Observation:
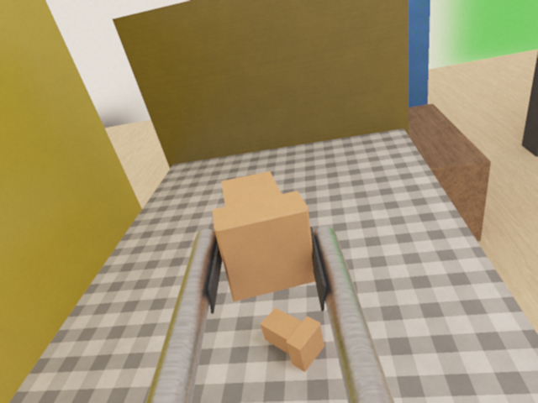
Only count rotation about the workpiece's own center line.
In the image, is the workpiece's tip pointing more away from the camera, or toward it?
away
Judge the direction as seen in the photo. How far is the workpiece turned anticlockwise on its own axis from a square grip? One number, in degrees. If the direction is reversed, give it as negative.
8
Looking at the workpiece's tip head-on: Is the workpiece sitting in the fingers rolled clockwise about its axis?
yes
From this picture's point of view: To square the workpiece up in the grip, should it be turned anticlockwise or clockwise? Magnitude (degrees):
8° clockwise
